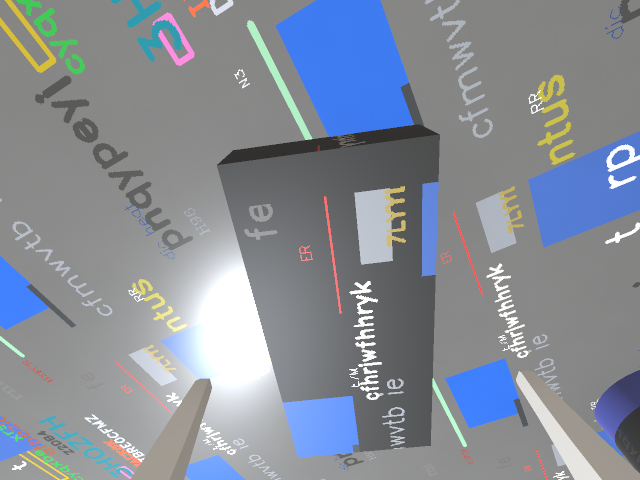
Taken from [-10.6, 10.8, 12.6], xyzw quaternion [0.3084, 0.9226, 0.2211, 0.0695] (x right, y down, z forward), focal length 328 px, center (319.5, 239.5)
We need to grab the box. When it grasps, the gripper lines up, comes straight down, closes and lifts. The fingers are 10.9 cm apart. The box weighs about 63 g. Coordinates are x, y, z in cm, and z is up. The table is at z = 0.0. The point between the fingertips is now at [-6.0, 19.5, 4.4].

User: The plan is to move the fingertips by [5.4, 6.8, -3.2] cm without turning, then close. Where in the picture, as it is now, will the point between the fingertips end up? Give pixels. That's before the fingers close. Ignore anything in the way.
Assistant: [343, 440]

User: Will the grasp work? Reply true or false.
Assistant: false

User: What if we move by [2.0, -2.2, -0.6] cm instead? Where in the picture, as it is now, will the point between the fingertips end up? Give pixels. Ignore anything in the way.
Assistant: [282, 354]
